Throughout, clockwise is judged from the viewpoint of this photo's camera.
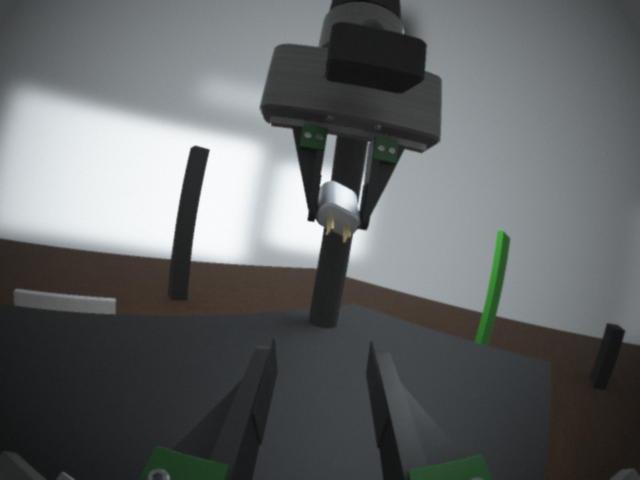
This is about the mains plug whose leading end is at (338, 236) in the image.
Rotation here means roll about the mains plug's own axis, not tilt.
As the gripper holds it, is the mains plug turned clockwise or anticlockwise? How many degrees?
20.0° clockwise
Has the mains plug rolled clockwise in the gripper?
Yes
